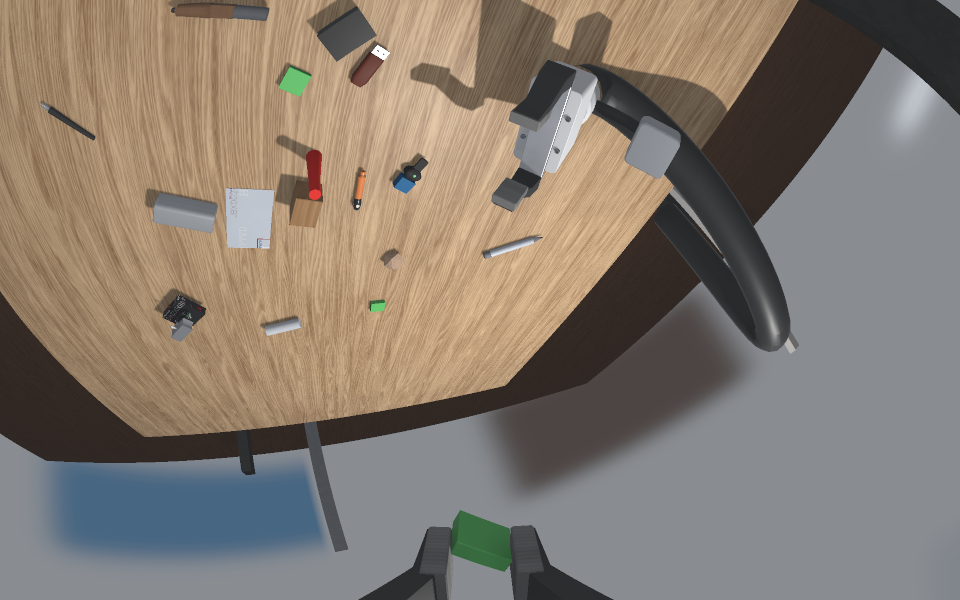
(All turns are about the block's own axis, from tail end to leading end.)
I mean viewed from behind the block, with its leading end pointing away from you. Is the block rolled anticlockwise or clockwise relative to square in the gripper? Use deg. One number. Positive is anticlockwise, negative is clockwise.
-27
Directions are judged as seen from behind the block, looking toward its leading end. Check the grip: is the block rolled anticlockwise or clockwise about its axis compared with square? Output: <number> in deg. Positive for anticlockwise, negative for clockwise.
-27
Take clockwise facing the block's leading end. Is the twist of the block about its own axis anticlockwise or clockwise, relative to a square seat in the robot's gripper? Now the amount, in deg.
Anticlockwise, 27 deg
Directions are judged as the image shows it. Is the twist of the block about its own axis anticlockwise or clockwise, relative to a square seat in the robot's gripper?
Clockwise
